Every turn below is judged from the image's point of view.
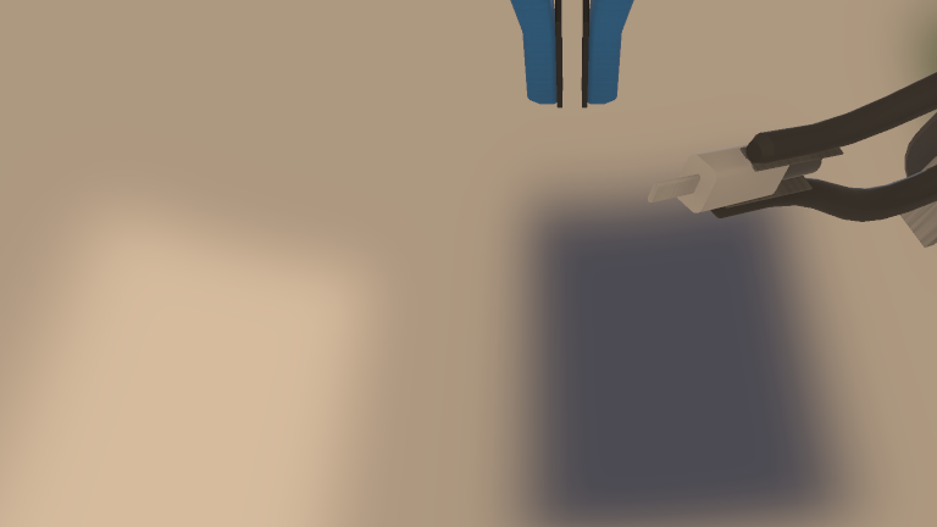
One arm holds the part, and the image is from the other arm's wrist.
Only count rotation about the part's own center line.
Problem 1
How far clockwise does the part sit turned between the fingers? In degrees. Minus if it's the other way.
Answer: -13
